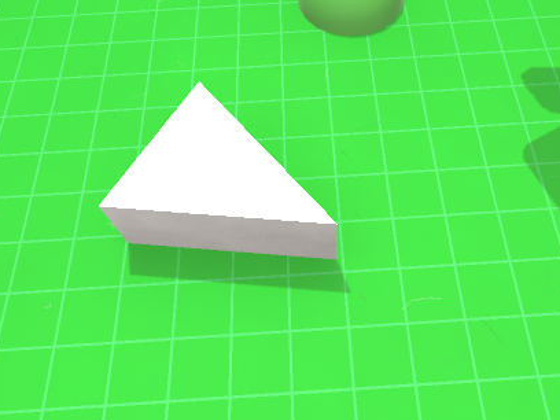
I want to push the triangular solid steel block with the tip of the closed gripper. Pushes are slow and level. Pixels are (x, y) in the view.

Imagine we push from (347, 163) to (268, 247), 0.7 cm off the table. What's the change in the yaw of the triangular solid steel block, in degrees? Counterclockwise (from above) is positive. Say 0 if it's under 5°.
-32
